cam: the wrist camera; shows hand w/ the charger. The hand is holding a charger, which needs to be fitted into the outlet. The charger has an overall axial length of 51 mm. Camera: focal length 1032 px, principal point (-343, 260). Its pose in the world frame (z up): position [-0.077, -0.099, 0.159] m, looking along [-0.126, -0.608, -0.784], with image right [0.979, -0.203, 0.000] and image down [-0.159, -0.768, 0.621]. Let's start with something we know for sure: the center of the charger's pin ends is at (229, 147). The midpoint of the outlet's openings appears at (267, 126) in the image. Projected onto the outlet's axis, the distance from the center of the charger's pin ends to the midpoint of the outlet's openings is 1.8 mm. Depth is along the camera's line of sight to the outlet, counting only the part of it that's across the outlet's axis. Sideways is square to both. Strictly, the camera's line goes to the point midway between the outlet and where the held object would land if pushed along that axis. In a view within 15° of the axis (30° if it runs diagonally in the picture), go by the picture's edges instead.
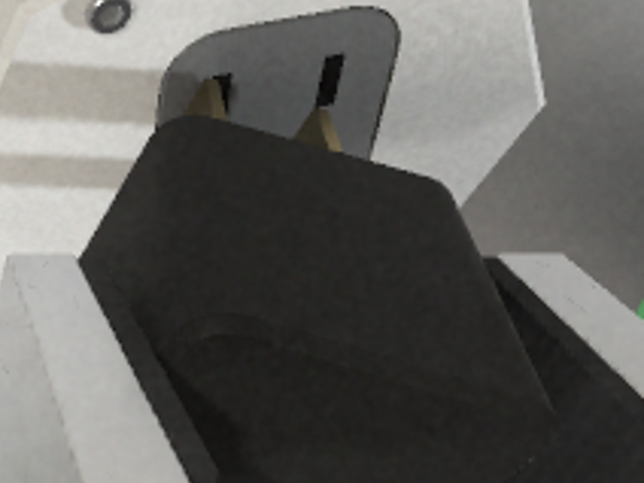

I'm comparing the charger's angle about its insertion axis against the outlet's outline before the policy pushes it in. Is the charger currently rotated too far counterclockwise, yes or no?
No.
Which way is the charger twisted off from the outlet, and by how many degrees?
Clockwise, 21°
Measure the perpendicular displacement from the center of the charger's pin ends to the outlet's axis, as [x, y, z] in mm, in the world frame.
[5.1, 0.9, 0.0]
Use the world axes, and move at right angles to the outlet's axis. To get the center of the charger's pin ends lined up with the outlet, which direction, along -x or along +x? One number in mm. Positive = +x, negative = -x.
5.1
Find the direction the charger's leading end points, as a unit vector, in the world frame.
[0.29, -0.02, -0.96]
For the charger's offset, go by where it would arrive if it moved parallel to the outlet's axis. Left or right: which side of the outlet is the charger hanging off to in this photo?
left
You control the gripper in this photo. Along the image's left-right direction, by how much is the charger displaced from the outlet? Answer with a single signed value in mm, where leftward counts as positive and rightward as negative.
+4.7 mm
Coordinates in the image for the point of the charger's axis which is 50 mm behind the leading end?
(296, 456)
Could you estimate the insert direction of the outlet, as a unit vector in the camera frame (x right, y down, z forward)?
[0.00, -0.62, 0.78]
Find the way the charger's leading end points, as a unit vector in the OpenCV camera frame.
[0.28, -0.63, 0.73]
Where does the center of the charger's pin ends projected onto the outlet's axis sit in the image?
(274, 133)
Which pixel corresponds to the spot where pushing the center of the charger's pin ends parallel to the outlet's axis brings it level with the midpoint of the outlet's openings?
(223, 139)
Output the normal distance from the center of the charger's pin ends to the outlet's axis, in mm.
5.2 mm
